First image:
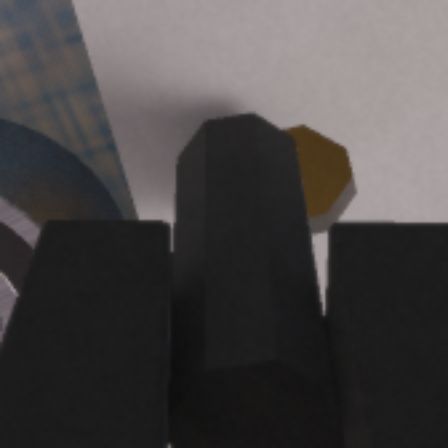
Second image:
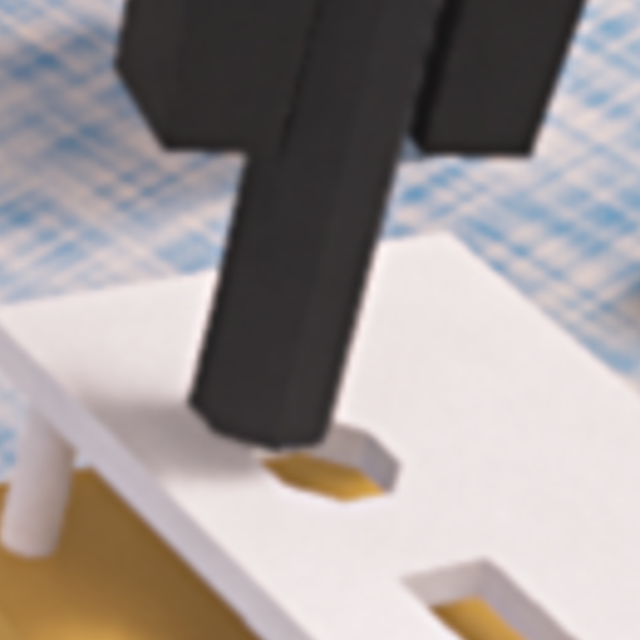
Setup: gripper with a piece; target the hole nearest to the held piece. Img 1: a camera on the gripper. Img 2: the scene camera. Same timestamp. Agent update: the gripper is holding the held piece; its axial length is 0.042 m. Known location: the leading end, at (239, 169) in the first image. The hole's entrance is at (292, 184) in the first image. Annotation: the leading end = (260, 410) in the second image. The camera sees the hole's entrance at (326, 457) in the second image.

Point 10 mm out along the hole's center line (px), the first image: (299, 231)
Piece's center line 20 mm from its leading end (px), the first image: (246, 272)
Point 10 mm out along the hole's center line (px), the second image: (352, 354)
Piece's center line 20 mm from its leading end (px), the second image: (312, 199)
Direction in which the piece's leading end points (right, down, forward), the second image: [-0.21, 0.89, 0.41]
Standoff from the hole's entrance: 3 mm
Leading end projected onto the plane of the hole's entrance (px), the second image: (253, 439)
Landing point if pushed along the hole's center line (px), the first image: (239, 157)

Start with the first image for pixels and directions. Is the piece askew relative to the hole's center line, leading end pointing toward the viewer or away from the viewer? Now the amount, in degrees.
0°

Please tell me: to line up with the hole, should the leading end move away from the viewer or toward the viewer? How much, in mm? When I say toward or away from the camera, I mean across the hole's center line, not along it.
Away, 3 mm

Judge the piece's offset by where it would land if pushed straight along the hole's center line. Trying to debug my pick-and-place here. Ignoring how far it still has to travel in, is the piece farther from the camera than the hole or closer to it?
Closer

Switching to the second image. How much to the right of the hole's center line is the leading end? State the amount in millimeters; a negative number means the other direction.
-6

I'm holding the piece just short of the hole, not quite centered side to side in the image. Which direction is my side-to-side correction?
Rightward.
